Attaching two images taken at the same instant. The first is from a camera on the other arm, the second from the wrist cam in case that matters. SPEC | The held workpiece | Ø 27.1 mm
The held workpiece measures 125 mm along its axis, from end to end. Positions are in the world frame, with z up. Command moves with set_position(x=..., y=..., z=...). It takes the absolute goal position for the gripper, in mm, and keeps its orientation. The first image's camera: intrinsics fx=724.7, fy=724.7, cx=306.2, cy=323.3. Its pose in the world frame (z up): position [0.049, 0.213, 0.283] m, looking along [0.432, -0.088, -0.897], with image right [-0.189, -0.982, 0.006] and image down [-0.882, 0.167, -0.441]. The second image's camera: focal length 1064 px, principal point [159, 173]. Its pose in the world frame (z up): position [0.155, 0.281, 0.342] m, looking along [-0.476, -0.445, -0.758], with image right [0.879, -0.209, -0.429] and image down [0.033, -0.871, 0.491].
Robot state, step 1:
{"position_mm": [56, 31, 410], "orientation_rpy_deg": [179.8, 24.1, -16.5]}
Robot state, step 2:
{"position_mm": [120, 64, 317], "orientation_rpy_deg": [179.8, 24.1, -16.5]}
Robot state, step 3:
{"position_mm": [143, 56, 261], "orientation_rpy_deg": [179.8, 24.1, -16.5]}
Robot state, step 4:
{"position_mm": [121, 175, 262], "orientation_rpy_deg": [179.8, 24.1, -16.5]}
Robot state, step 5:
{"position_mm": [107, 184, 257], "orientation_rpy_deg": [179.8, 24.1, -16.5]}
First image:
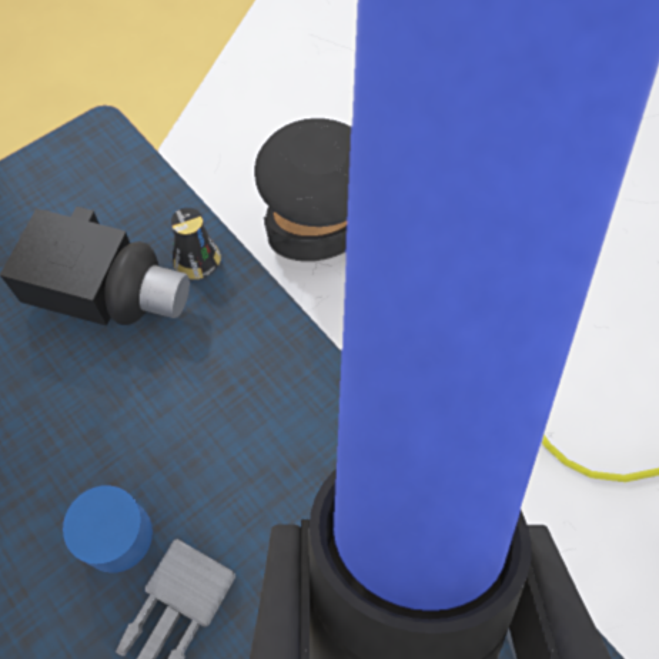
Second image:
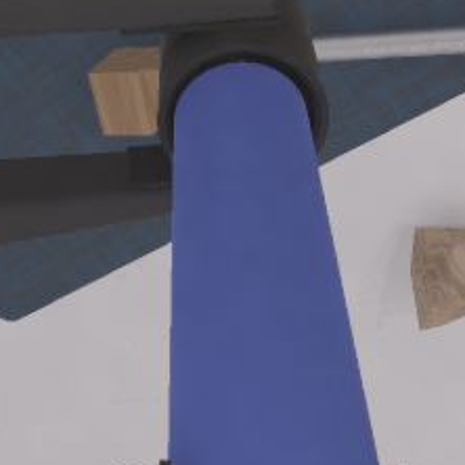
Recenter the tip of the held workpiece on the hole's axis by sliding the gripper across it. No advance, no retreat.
set_position(x=107, y=184, z=257)
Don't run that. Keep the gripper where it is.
set_position(x=107, y=184, z=257)
